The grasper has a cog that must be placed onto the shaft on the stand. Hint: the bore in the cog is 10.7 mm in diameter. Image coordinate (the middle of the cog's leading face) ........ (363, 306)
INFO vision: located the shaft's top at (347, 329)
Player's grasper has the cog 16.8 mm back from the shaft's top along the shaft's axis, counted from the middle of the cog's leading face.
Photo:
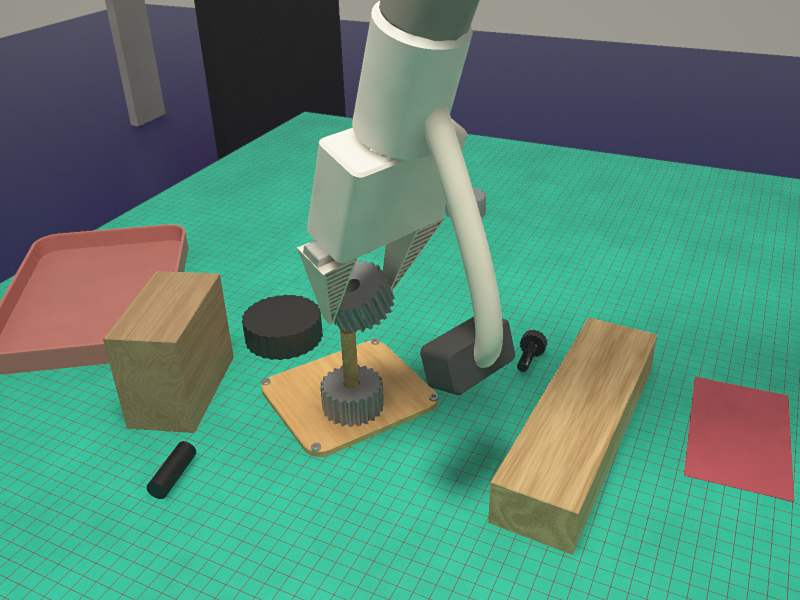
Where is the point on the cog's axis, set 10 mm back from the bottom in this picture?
(357, 296)
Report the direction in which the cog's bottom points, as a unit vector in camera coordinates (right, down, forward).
[0.31, 0.65, 0.69]
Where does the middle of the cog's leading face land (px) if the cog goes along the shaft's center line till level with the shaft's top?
(364, 329)
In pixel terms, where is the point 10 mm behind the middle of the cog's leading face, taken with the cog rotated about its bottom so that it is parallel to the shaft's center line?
(362, 292)
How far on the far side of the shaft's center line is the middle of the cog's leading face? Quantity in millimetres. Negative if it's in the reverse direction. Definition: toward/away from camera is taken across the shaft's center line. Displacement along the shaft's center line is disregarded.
-0.9
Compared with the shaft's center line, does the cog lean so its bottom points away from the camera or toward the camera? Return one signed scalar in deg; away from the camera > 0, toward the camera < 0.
14
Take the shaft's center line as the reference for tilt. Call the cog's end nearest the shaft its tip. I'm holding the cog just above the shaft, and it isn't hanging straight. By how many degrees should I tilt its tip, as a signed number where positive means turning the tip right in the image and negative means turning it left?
-18°
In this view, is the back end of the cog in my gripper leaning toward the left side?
Yes
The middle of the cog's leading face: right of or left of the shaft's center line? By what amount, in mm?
10.4 mm right
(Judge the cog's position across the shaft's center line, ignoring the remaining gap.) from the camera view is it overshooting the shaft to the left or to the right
to the right
